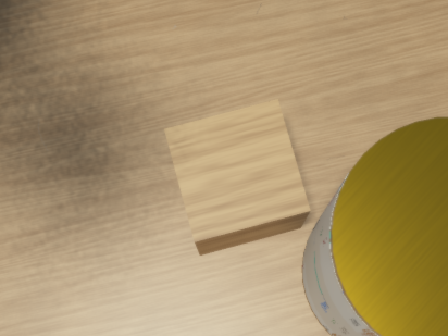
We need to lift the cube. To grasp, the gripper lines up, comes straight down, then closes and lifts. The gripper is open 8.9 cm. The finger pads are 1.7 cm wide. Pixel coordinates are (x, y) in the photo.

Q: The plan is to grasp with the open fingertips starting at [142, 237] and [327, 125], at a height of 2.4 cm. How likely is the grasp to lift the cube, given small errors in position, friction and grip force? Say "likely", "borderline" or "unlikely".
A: likely
